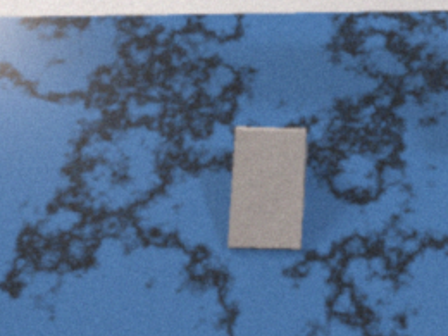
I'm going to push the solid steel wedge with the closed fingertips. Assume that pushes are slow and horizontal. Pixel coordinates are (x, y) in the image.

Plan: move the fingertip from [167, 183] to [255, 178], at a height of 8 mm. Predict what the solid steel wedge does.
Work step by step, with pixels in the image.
In the image, it goes mostly right.
The center of mass is at [269, 177].
The push's line passes through the center of mass.
Pushing right, through the center of mass, slides it with almost no turn.
Answer: It slides along with almost no turn.
